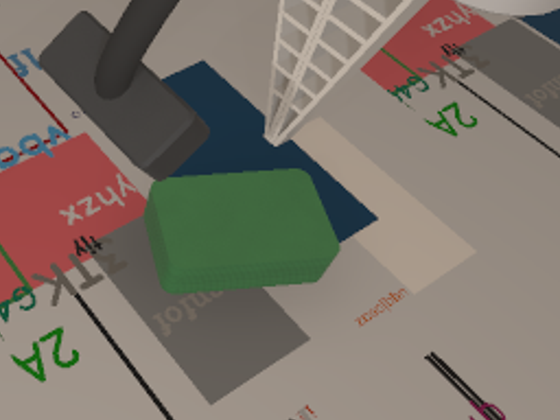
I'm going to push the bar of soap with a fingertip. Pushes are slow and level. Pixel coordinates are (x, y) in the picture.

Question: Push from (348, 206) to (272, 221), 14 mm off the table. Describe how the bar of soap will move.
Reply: It slides along with almost no turn.
